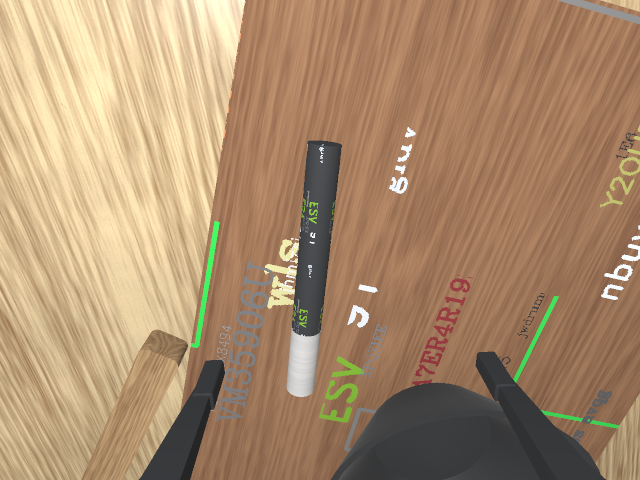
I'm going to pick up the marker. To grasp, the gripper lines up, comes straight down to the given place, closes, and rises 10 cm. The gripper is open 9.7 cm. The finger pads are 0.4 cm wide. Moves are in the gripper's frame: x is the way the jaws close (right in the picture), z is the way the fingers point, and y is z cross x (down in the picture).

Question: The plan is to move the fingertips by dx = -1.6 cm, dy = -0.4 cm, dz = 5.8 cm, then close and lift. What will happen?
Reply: It slips out of the fingers as they lift.
